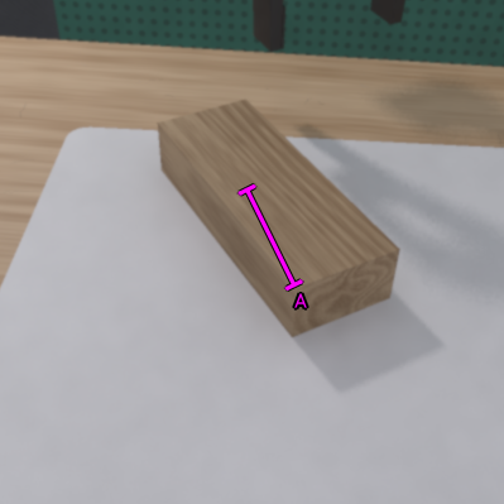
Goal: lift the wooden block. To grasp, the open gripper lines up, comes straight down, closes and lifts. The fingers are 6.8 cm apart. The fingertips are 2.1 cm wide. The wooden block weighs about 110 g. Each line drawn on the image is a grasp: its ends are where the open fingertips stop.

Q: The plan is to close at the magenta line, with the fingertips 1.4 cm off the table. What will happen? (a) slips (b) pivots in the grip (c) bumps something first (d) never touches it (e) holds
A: c
